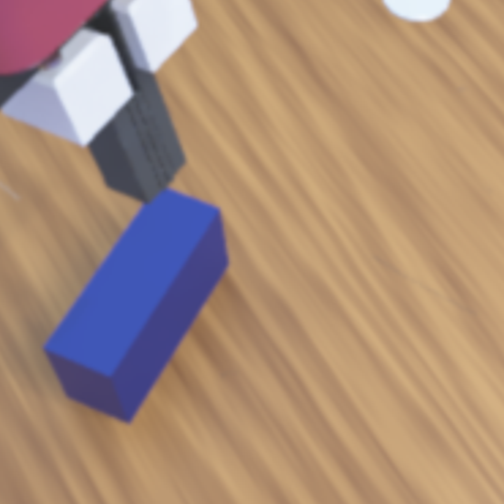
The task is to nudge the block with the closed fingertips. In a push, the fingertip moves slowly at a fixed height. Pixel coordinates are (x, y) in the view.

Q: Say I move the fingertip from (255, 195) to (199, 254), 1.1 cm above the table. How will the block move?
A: It slides along with almost no turn.
